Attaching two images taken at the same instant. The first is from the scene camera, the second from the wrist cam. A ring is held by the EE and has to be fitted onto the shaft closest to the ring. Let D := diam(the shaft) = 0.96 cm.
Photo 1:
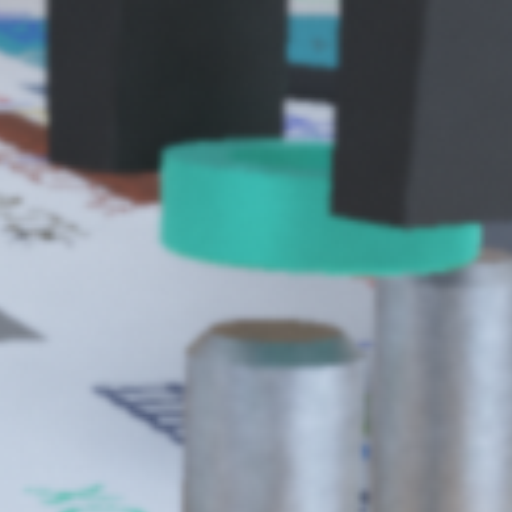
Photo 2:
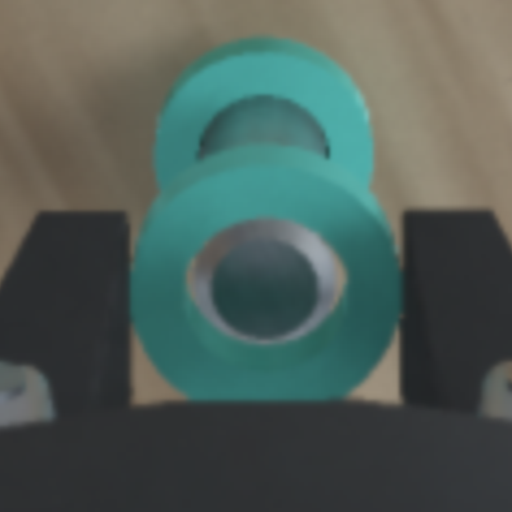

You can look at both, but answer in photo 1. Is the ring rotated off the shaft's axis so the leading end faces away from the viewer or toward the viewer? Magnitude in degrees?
Toward, 1°

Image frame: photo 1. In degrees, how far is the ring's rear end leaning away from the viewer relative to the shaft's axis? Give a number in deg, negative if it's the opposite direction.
1

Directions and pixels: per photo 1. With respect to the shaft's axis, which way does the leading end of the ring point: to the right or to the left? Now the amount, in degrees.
Left, 1°

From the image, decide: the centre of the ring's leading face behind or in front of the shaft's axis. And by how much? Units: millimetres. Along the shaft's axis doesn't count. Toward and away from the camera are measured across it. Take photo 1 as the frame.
Behind, 1.9 mm

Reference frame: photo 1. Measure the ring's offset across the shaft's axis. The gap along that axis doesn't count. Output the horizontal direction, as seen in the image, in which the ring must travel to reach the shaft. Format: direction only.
left

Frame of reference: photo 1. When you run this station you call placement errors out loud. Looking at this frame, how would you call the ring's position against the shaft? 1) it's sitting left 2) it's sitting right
2
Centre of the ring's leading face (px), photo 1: [318, 252]
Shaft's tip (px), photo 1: [275, 330]
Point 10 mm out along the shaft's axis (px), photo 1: [280, 143]
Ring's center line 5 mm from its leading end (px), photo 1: [322, 159]
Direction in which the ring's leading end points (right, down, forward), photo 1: [-0.04, 0.99, 0.16]
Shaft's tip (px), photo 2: [265, 289]
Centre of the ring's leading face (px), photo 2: [265, 269]
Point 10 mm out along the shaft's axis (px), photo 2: [265, 346]
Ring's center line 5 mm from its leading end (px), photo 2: [266, 295]
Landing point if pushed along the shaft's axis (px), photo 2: [265, 248]
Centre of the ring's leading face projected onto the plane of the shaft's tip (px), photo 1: [316, 325]

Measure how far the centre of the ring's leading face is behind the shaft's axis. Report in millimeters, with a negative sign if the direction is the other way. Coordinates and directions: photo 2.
-2.9

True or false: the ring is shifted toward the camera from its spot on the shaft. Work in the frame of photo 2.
True

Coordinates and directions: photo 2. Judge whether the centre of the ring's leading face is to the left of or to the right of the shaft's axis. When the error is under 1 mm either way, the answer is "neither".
neither
